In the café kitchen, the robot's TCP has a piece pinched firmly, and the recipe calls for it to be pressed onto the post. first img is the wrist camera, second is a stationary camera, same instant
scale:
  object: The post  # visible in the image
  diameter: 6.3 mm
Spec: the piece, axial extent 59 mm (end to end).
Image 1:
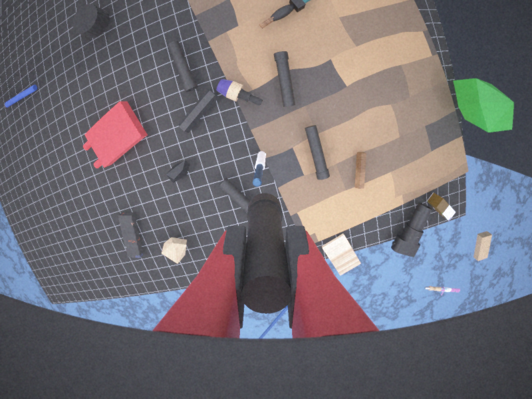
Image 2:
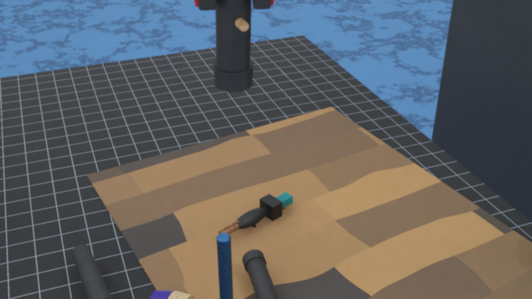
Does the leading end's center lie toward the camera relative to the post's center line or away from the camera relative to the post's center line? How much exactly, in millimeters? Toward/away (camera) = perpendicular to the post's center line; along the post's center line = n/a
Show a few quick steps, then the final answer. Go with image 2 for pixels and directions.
Image 2: leading end at (233, 83), post at (223, 235)
Image 1: leading end at (264, 208), post at (257, 182)
Let g be the gap along the axis, d the offset away from image 2's camera, and s the offset to the right in image 2
s ≈ 6.4 mm
In image 2 it looks 58.3 mm out along the axis: 0.78 g + 0.62 d - 0.01 s = 58.3
In image 1 it looks 10.9 mm out along the axis: 0.26 g - 0.95 d - 0.14 s = 10.9
Solving: g = 69.6 mm, d = 6.6 mm
Answer: Away, 6.6 mm
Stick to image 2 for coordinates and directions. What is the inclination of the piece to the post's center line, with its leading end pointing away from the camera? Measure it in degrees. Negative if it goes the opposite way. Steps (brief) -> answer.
Leading end at (233, 83)
30 mm back along its center line: (233, 9)
If it were straight, that would be at (231, 8)
The difference has a component of 0.8 px toward the camera
At about 0.88 px/mm, that's 0.8 / 0.88 = 0.9 mm
Its tail end leans asin(0.9 / 30) = 2° that way, so its leading end points away from the camera
Answer: 2
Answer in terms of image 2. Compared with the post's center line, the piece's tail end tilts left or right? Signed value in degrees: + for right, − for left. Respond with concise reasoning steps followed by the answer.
Leading end at (233, 83)
30 mm back along its center line: (233, 9)
If it were straight, that would be at (231, 8)
The difference has a component of 2.2 px right
At about 2.76 px/mm, that's 2.2 / 2.76 = 0.8 mm
Its tail end leans asin(0.8 / 30) = 2° that way, so its leading end points left
Answer: 2
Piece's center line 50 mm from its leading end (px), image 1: (266, 274)
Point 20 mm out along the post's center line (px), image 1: (255, 191)
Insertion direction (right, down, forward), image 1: [0.01, -0.32, 0.95]
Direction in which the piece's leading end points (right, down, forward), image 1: [-0.01, -0.35, 0.94]
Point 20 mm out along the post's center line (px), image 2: (221, 198)
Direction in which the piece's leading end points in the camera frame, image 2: [-0.03, 0.84, 0.54]
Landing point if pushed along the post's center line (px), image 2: (237, 225)
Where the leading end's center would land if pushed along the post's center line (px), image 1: (266, 173)
